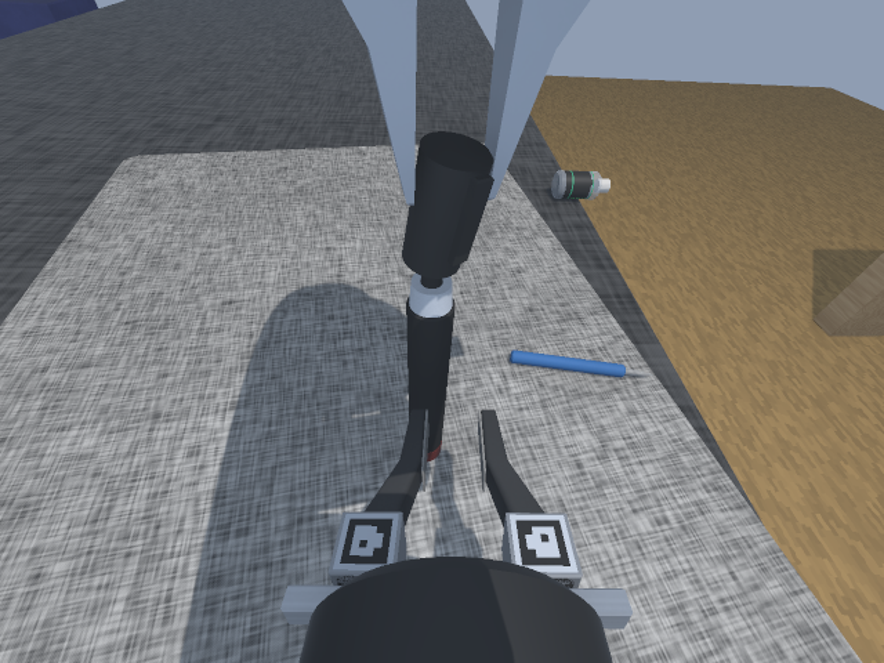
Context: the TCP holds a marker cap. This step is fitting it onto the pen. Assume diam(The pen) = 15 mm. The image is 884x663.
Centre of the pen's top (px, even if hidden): (432, 265)
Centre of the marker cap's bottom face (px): (431, 258)
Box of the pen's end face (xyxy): [425, 261, 439, 270]
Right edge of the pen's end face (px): (439, 266)
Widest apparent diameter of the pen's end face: 14 px
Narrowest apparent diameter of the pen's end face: 9 px
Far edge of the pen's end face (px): (432, 261)
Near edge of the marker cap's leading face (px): (430, 278)
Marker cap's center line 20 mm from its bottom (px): (444, 202)
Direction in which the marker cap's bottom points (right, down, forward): [-0.20, 0.61, 0.76]
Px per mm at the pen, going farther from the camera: 2.0
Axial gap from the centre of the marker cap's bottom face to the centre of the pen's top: 3.0 mm
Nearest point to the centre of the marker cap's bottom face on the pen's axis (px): (432, 258)
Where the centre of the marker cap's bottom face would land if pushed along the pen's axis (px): (431, 266)
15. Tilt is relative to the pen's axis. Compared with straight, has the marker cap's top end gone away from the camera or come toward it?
Toward
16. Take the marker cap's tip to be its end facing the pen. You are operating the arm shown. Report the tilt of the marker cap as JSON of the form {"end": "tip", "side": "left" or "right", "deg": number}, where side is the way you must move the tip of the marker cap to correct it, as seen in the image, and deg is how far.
{"end": "tip", "side": "right", "deg": 9}
